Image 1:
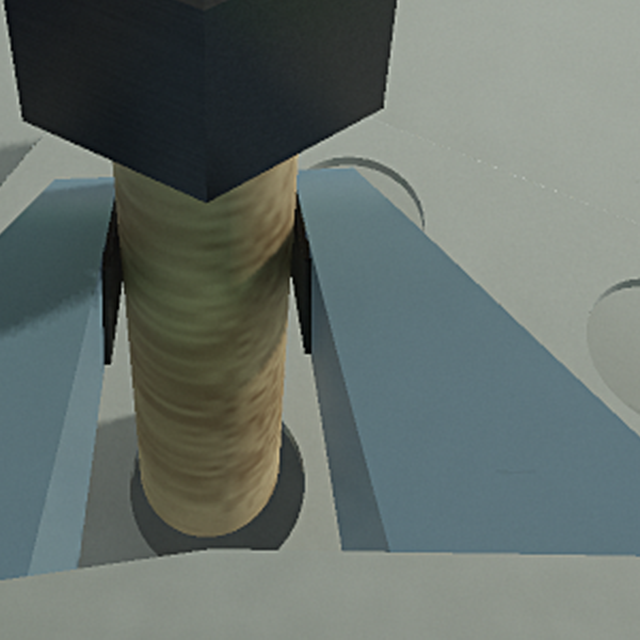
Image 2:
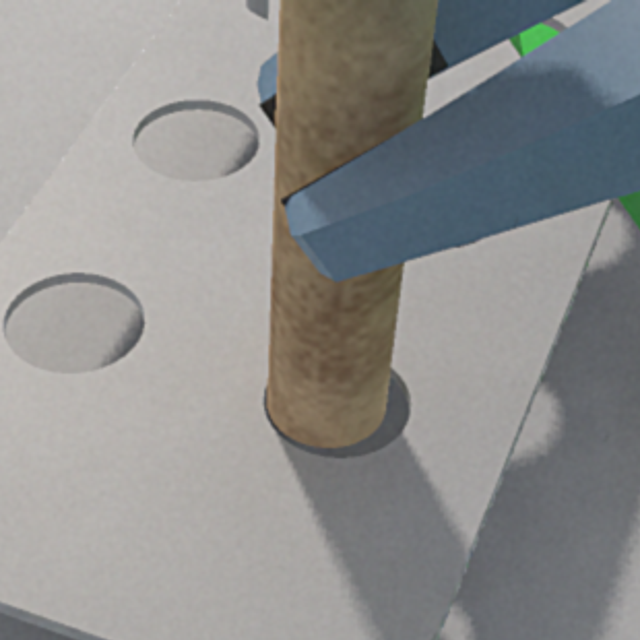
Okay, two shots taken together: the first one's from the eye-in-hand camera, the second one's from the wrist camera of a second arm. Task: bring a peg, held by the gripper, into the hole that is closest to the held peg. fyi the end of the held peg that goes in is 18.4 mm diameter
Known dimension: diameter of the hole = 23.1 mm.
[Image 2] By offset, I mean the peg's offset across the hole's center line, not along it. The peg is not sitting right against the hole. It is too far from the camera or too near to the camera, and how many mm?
Too near to the camera, by 1.4 mm.
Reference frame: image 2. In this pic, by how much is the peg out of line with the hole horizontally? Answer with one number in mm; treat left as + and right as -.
+1.6 mm
